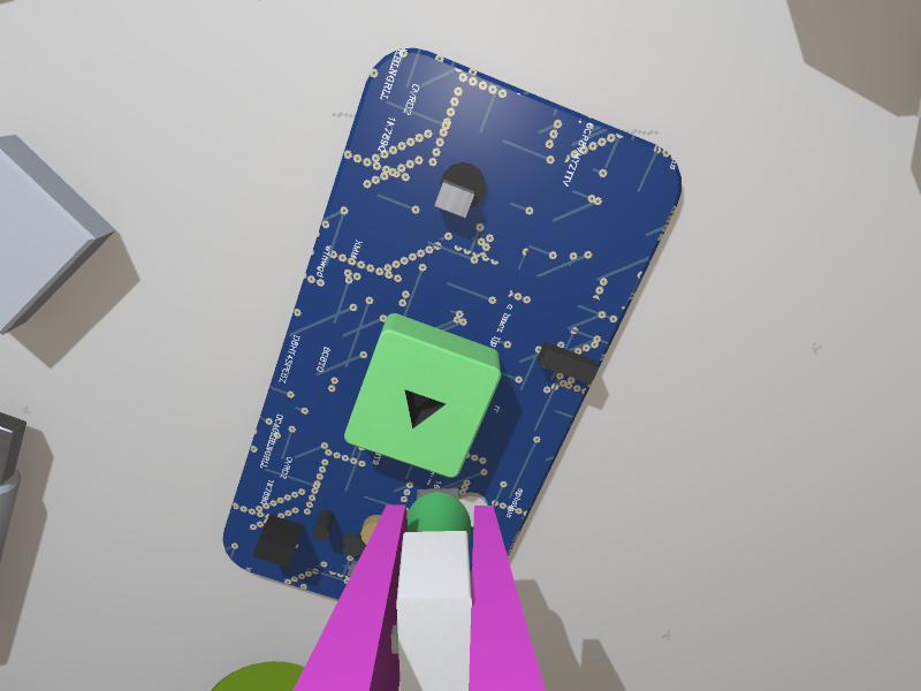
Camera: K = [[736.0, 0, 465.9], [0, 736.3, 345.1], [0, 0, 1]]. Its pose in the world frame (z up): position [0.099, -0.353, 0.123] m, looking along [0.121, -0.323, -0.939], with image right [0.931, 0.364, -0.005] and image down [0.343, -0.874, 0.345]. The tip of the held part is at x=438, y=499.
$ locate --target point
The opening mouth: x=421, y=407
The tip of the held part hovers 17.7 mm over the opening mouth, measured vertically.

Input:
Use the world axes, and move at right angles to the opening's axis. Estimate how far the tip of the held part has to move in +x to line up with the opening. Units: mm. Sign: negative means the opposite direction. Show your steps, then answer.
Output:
Move right ≈ -4.2 mm, along [0.97, 0.25, 0.00]
Move away from the camera ≈ -6.0 mm, along [0.25, -0.97, 0.00]
x: -4.2 × 0.97 + -6.0 × 0.25 = -5.6 mm
Answer: -5.6
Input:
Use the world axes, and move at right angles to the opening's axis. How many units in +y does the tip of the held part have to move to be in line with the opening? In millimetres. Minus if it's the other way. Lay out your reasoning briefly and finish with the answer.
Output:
Move right ≈ -4.2 mm, along [0.97, 0.25, 0.00]
Move away from the camera ≈ -6.0 mm, along [0.25, -0.97, 0.00]
y: -4.2 × 0.25 + -6.0 × -0.97 = 4.8 mm
Answer: 4.8
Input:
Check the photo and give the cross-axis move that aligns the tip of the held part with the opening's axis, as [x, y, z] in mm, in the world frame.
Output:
[-5.6, 4.7, 0.0]
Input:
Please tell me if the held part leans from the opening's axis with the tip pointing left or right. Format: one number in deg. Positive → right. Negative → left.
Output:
-2
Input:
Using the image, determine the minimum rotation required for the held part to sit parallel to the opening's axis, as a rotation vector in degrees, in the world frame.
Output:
[4, -1, 0]
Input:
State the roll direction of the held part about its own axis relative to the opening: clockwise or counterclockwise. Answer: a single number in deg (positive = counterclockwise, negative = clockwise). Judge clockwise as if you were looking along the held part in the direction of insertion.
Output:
22
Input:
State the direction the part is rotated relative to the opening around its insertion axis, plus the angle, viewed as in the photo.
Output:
counterclockwise, 22°
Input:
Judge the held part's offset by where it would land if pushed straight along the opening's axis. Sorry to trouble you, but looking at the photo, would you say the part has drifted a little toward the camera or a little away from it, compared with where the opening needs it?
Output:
away
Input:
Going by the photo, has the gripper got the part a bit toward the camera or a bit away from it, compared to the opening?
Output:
A bit away from the camera, 6.0 mm.
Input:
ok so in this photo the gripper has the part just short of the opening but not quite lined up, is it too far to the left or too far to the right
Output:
too far to the right
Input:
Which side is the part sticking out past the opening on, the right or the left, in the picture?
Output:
right
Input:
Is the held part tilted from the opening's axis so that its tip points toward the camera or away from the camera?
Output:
Away
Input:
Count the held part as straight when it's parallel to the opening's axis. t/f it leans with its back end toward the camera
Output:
true
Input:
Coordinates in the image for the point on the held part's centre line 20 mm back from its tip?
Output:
x=437, y=580
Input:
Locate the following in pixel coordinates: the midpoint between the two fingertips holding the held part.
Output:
x=441, y=548
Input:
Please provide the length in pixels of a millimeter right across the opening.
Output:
6.0
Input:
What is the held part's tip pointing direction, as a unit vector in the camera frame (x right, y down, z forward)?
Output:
[-0.03, -0.29, 0.96]
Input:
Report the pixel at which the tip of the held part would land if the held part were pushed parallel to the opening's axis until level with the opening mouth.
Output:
x=442, y=442
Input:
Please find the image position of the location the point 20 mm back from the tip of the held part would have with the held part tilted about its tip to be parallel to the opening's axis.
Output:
x=431, y=588
